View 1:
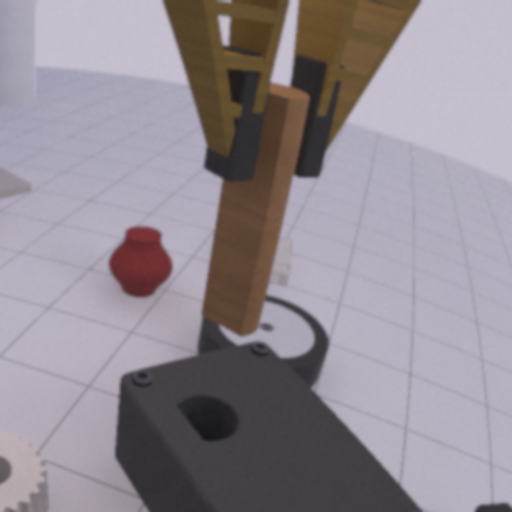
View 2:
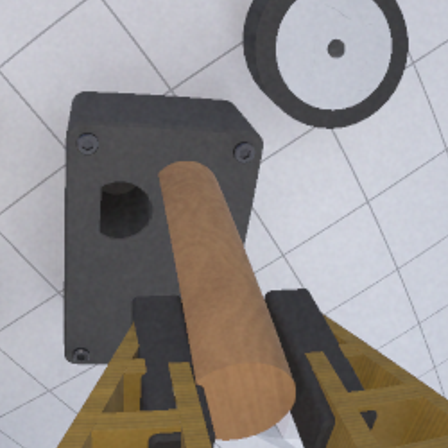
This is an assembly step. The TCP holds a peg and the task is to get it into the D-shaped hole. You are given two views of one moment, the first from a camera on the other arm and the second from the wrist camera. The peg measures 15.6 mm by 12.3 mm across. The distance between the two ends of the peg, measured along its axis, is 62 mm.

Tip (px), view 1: (230, 319)
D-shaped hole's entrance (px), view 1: (206, 416)
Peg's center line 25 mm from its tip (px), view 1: (246, 235)
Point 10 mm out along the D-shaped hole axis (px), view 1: (213, 387)
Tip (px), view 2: (184, 192)
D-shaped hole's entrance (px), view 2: (119, 211)
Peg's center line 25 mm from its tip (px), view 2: (201, 252)
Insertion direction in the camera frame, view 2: [-0.03, -0.52, 0.85]
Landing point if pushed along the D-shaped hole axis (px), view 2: (174, 162)
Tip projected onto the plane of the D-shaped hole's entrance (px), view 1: (218, 371)
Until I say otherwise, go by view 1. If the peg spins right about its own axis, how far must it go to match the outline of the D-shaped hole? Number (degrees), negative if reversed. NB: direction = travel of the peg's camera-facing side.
-21
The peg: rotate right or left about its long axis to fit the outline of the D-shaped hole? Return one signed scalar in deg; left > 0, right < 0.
+21
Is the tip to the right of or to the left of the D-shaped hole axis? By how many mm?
0.5 mm right
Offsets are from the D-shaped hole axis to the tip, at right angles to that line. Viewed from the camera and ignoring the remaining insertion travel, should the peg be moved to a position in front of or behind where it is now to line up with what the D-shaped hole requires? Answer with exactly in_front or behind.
in_front
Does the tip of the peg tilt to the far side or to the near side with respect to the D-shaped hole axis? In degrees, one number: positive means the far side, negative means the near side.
+2
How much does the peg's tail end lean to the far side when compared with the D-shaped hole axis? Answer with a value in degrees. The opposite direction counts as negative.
-2
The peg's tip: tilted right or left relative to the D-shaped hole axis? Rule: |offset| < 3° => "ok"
ok
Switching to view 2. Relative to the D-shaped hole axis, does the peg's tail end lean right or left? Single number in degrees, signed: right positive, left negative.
-1
